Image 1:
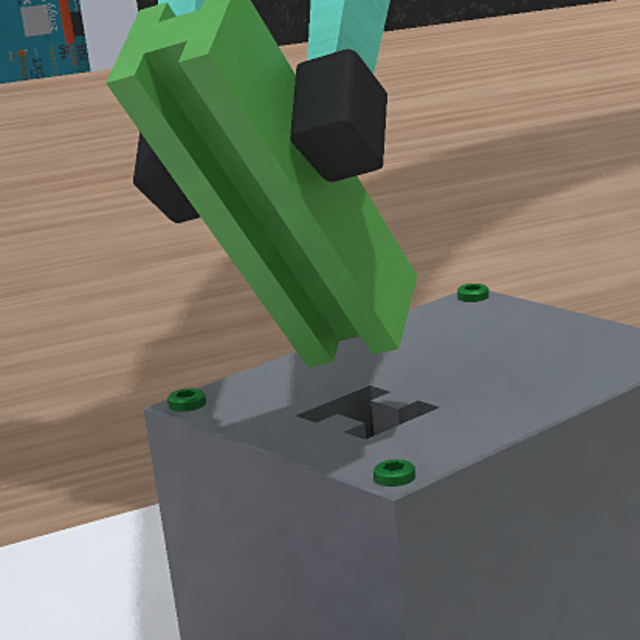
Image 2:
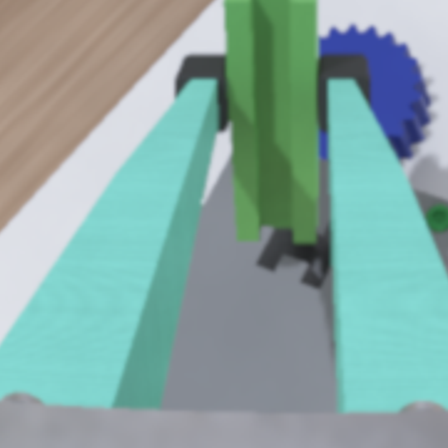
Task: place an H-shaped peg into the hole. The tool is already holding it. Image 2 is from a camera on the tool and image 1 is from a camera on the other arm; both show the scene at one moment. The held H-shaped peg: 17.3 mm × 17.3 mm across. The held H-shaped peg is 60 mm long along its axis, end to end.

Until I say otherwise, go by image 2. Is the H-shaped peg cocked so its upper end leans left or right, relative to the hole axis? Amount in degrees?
Right, 14 degrees
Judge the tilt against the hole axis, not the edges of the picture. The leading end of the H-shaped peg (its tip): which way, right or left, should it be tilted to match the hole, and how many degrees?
Right, 14°
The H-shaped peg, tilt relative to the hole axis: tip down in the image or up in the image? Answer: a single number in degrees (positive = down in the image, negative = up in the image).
26
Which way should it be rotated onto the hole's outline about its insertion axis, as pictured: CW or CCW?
CW
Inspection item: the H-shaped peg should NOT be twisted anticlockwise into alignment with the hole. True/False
True
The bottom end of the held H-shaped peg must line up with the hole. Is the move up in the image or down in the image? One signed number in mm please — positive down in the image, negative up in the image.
0.6
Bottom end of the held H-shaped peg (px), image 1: (363, 321)
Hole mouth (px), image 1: (367, 411)
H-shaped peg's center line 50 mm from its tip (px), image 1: (207, 85)
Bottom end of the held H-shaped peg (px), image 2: (278, 216)
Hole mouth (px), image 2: (303, 244)
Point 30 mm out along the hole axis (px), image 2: (264, 194)
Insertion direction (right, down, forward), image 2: [0.27, 0.56, 0.78]
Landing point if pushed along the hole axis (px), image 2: (299, 242)
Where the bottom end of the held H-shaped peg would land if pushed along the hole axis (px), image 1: (371, 413)
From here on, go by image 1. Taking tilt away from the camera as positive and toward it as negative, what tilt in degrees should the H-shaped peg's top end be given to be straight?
+20°
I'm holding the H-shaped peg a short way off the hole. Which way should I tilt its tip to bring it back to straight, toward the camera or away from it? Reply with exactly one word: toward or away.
toward
